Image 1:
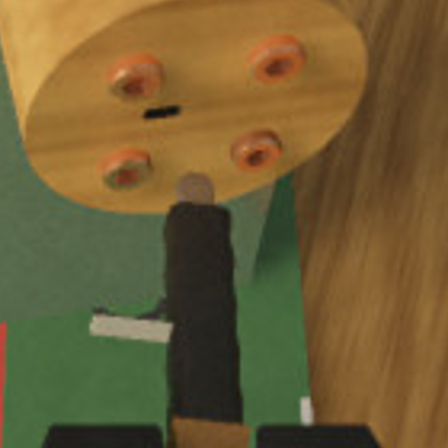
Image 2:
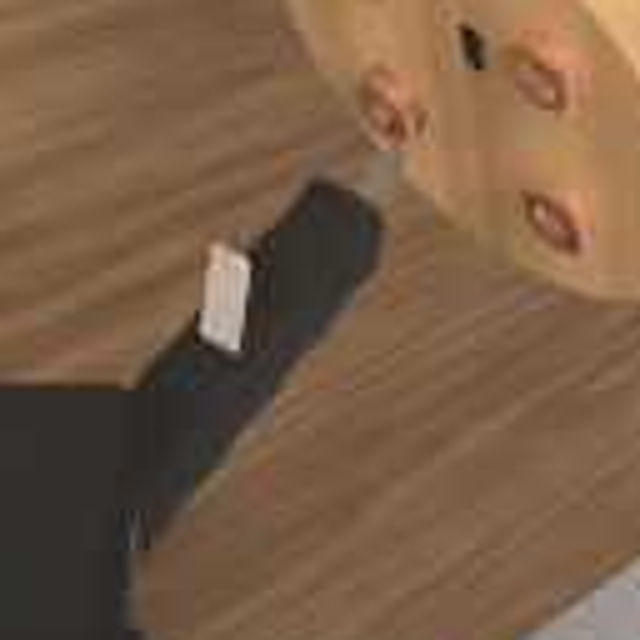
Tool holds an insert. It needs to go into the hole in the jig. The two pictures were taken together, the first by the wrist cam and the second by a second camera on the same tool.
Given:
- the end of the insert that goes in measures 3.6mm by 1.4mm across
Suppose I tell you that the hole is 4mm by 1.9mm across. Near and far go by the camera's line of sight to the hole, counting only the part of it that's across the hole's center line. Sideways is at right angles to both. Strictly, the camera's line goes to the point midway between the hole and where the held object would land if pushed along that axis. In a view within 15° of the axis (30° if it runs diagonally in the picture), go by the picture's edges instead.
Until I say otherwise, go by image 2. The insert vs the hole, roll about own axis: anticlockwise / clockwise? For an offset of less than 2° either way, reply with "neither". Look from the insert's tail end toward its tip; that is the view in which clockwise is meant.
Clockwise
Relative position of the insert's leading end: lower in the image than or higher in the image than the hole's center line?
Lower
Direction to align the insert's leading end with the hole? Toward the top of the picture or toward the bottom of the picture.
Up
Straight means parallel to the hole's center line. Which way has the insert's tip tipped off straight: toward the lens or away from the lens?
Away from the lens, by 18°.
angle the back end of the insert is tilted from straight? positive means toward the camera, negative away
+18°
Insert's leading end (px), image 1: (195,175)
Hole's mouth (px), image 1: (162,112)
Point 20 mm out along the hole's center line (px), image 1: (209,274)
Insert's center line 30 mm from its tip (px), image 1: (204,409)
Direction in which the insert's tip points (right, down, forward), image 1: [0.00, -0.74, 0.68]
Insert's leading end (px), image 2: (397,159)
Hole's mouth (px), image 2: (472,48)
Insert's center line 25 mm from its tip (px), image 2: (180,418)
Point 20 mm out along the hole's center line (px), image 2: (265,252)
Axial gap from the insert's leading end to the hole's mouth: 9 mm
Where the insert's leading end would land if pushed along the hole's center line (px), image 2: (488,68)
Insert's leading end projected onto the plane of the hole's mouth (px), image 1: (174,103)
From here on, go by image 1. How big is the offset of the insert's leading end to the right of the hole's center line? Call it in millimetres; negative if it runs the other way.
1
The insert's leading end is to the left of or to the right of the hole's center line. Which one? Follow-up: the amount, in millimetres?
Right, 1 mm
